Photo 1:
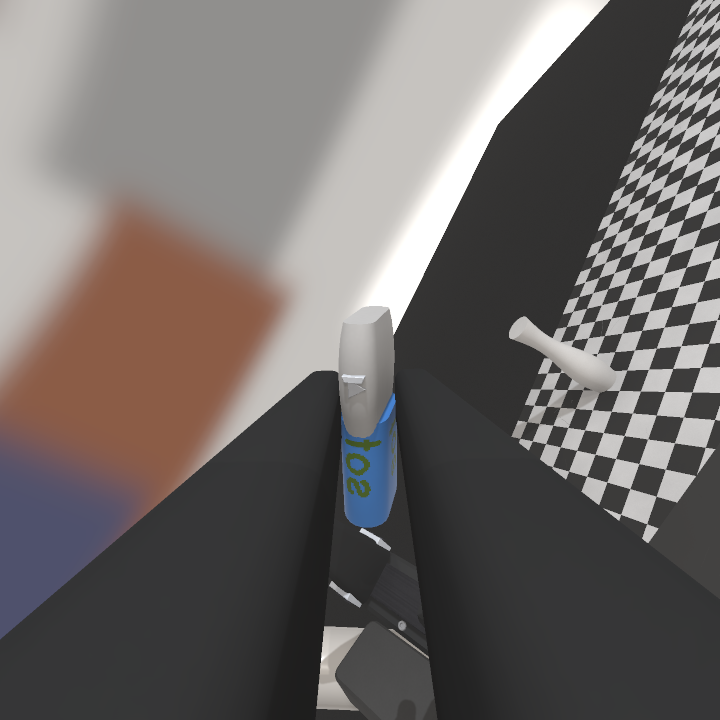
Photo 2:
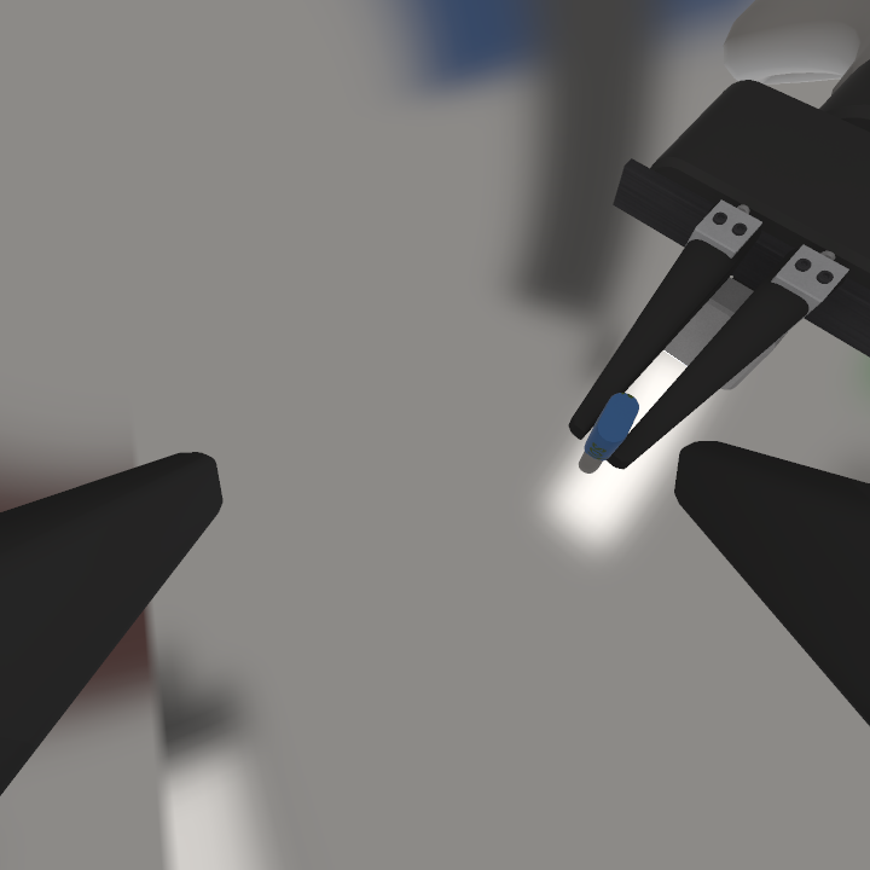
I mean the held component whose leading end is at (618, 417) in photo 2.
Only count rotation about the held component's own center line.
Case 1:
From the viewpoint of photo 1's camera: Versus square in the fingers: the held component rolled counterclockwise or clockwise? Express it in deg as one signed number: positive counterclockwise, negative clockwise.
-14
